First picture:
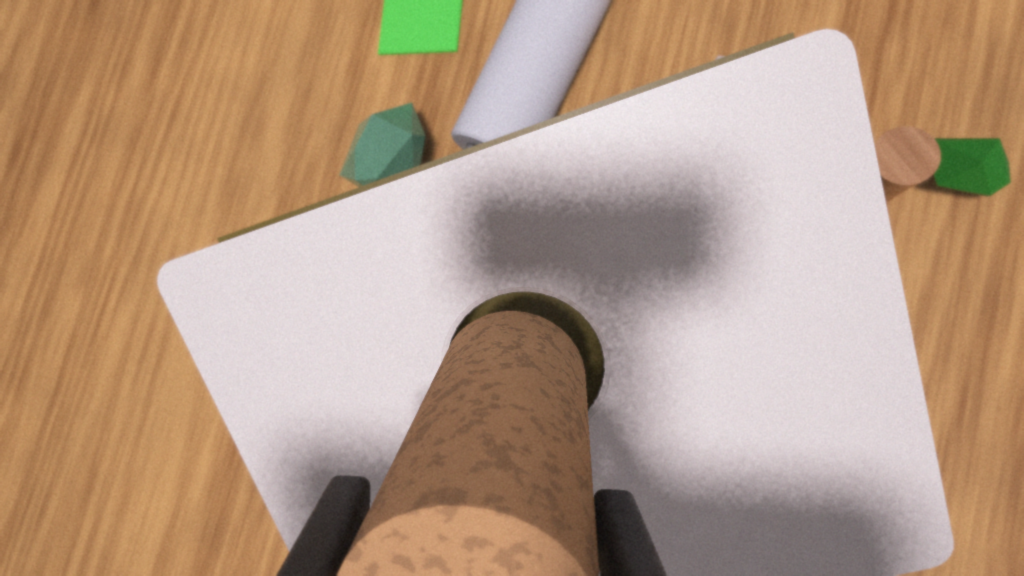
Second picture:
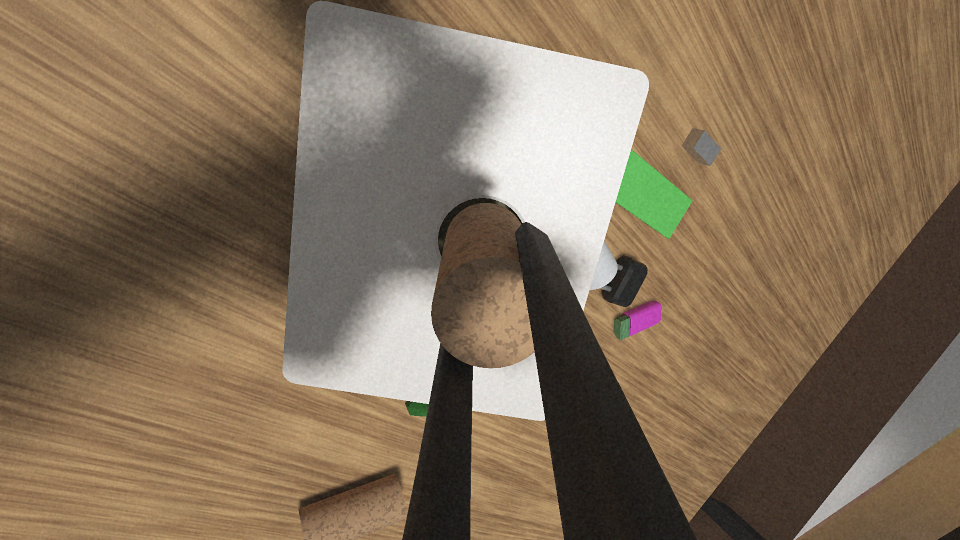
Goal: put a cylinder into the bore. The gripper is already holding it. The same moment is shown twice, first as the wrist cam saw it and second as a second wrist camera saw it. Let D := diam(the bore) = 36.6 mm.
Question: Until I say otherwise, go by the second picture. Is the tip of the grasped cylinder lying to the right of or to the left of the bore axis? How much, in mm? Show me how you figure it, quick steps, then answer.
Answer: Tip at x=485, y=242, bore at x=482, y=242
Gap along the axis ≈ 6.2 mm
Pushed straight in, it lands at x=484, y=237
Its miss has a component of 3.3 px to the right
Scale that way ≈ 2.43 px/mm
Offset = 3.3 / 2.43 = 1.4 mm
Final answer: Right, 1.4 mm
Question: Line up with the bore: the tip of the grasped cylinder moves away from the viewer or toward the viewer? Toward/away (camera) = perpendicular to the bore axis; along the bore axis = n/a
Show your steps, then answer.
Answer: The second picture: tip at x=485, y=242, bore at x=482, y=242
The first picture: tip at x=513, y=379, bore at x=524, y=368
Let g be the gap along the axis, d the offset away from the second picture's camera, and s the offset to the right in the second picture
s ≈ 1.3 mm
In the second picture it looks 0.1 mm out along the axis: 0.29 g + 0.96 d - 0.01 s = 0.1
In the first picture it looks 2.7 mm out along the axis: 0.4 g - 0.64 d - 0.66 s = 2.7
Solving: g = 6.1 mm, d = -1.7 mm
Final answer: Away
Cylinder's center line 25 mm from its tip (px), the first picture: x=501, y=436
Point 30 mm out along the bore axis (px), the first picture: x=514, y=433
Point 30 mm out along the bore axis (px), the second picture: x=484, y=266
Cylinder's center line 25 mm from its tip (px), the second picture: x=487, y=262
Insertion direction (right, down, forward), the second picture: [-0.02, -0.33, 0.94]
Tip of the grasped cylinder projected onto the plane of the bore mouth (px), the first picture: x=515, y=368
